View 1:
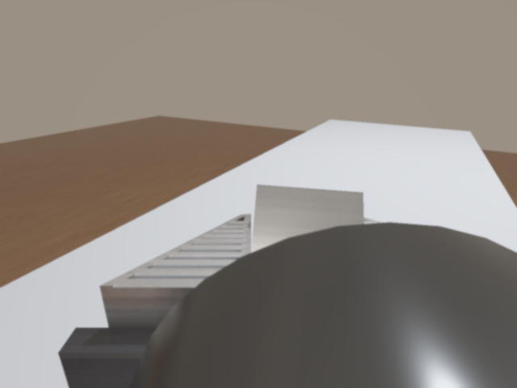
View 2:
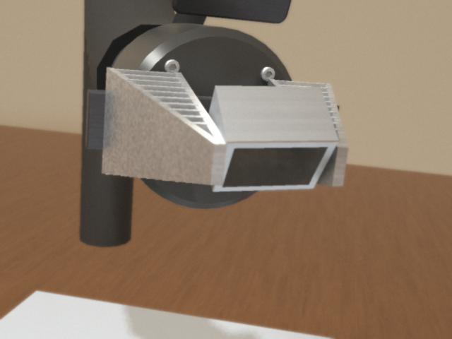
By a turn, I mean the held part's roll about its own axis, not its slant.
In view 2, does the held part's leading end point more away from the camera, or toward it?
Toward
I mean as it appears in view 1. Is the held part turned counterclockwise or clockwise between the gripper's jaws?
Clockwise
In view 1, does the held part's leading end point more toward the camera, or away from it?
Away
